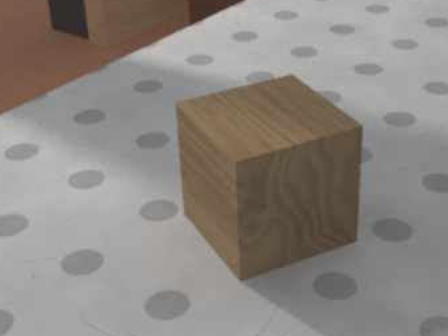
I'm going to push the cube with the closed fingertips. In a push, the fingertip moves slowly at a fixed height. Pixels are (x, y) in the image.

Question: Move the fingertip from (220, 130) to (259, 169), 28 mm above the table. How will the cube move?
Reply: It slides along with almost no turn.
